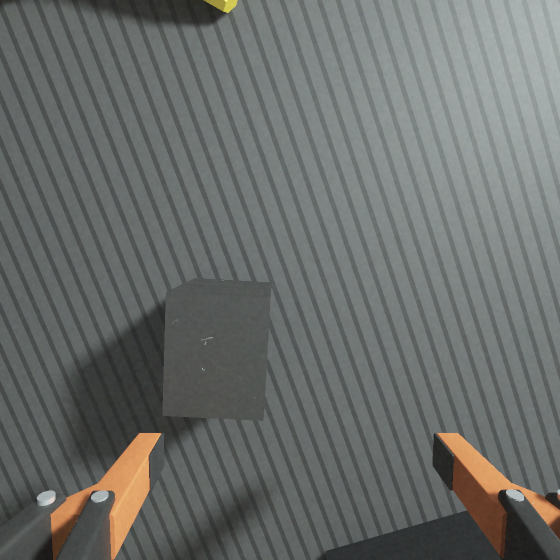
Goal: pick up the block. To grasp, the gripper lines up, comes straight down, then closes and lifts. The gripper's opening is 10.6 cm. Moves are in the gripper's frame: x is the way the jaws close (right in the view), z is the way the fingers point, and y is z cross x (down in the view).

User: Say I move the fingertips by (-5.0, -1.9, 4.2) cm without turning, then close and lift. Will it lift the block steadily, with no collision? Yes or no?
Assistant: Yes

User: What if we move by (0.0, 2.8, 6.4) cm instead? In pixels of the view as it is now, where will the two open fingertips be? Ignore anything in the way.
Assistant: (197, 436) and (385, 436)

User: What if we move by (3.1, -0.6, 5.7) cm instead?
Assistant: (251, 381) and (447, 382)
